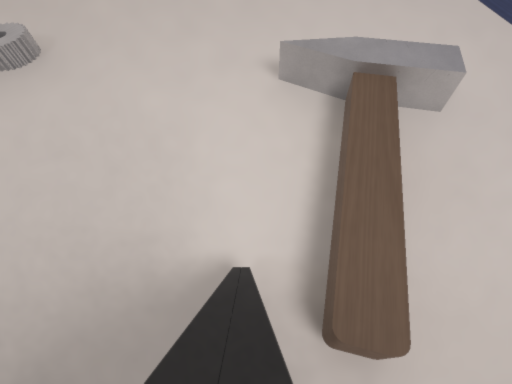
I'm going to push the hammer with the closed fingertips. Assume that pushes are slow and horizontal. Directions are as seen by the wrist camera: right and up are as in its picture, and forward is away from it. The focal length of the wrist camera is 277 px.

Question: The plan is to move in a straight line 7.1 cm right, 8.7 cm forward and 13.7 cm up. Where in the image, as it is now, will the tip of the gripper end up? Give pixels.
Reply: (342, 58)

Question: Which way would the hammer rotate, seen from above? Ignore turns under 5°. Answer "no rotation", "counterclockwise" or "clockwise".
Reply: clockwise

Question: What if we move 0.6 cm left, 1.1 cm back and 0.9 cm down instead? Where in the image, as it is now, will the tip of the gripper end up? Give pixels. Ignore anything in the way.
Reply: (224, 310)

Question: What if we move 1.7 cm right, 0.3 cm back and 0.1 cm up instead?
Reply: (281, 276)
